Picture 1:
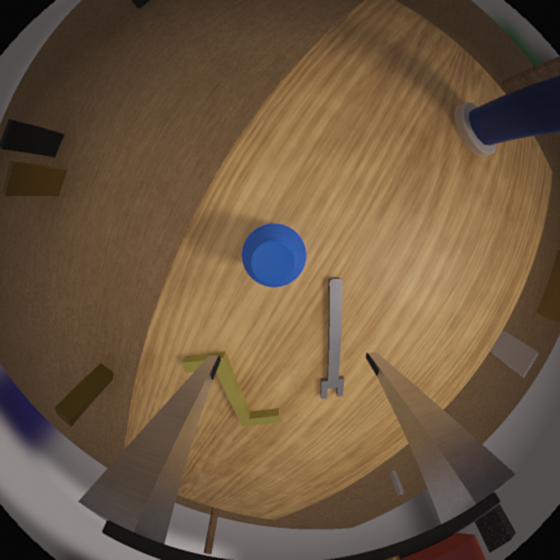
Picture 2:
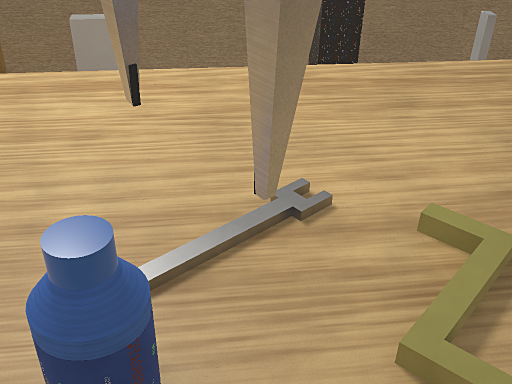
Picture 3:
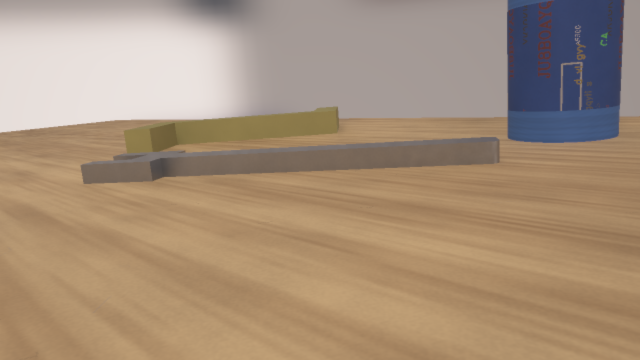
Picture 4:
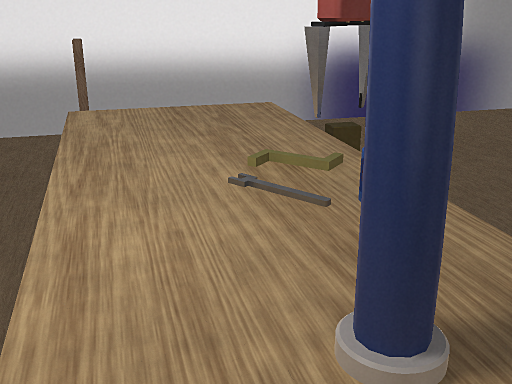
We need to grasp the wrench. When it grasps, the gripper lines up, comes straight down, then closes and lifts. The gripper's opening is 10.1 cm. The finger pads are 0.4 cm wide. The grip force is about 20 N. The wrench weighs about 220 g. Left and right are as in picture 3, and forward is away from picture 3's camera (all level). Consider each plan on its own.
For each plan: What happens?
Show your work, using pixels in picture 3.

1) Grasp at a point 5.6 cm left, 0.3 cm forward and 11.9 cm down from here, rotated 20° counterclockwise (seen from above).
Open fingertips: (322, 133) and (341, 155)
Their height above the table: 0.5 cm
Way in: a finger hits the wrench at (337, 148).
Answer: A finger hits the wrench on the way in.

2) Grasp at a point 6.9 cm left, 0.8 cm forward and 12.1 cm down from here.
Open fingertips: (274, 161) and (330, 135)
Their height above the table: 0.4 cm
Way in: a finger hits the wrench at (268, 151).
Answer: A finger hits the wrench on the way in.

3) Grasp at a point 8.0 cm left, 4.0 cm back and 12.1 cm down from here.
Open fingertips: (230, 186) and (311, 146)
Their height above the table: 0.3 cm
Way in: clear.
The fingers overlap it by 0.6 cm from their tips.
Width at the pads: 1.4 cm
Once gripped, the pads press on it head-on.
Weight: about 220 g
Center of mass: (265, 160), 0.6 cm horizontally from the middle of where it's gripped
The pads can hold that.
Answer: It's held firmly, and lifts cleanly.
